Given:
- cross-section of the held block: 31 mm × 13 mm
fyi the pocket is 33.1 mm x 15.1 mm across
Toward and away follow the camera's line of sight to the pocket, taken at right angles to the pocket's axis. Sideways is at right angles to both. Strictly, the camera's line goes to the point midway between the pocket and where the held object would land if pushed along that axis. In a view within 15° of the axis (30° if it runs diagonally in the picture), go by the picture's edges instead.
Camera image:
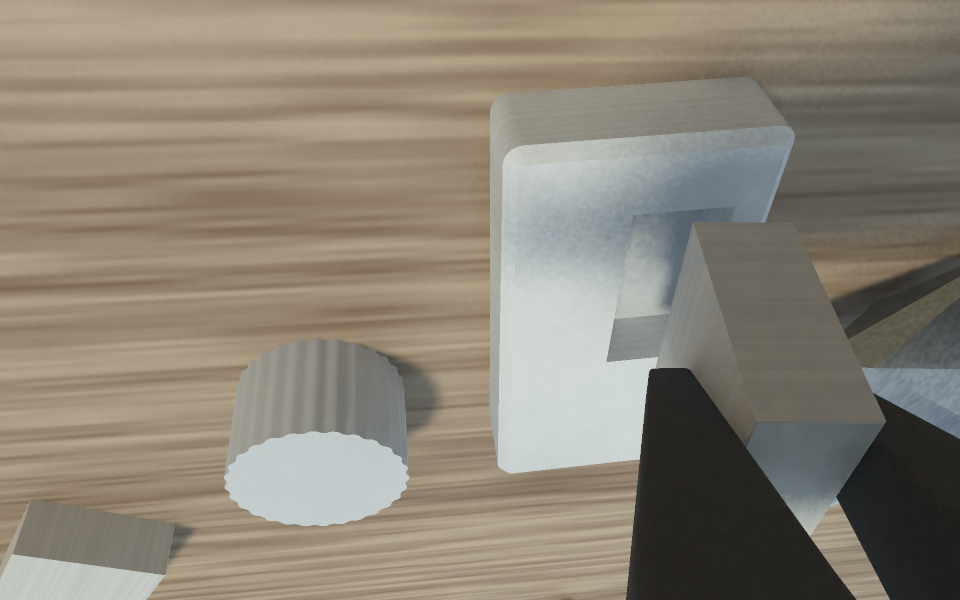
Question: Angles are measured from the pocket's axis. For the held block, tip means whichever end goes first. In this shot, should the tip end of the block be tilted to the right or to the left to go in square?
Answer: It should be tilted to the left.
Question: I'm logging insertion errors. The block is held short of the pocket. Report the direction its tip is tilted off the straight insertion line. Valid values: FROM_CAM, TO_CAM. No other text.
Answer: FROM_CAM
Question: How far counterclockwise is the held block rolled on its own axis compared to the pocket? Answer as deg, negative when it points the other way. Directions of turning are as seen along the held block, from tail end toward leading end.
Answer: 0
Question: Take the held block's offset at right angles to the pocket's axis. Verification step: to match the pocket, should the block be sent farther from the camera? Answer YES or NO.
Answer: YES
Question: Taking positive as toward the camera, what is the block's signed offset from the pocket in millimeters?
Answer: +3 mm
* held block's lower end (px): (715, 304)
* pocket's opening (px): (664, 291)
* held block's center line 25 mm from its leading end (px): (761, 451)
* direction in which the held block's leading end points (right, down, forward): [0.01, -0.71, 0.71]
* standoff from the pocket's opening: 0.9 cm
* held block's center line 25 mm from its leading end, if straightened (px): (786, 452)
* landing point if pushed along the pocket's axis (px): (696, 263)
